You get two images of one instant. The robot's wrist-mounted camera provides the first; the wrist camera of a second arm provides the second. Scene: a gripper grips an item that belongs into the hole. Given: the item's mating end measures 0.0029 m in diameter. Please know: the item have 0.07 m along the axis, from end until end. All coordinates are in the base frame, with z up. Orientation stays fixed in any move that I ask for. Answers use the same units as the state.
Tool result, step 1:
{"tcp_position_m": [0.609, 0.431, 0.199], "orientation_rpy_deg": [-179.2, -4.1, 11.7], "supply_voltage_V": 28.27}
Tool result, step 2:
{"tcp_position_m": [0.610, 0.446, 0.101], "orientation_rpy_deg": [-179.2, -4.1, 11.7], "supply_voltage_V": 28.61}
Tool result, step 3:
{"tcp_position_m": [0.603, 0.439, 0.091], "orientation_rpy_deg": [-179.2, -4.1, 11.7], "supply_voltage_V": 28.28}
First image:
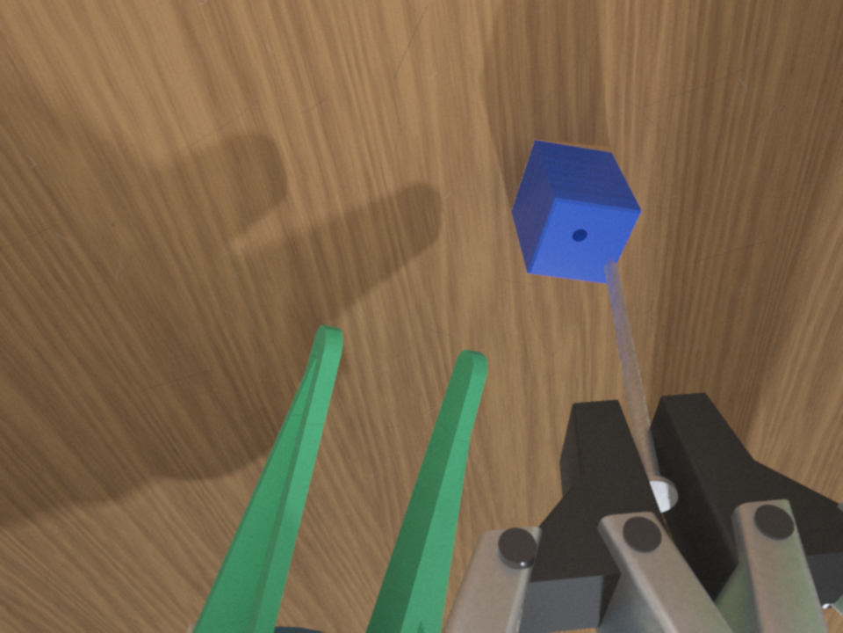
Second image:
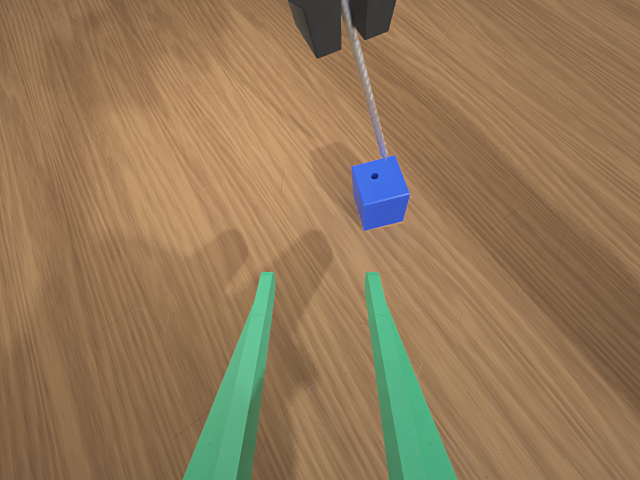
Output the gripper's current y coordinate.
0.439

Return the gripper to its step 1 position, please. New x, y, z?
[0.609, 0.431, 0.199]

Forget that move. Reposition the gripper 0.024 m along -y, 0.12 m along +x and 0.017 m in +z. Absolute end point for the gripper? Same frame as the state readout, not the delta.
[0.723, 0.415, 0.108]
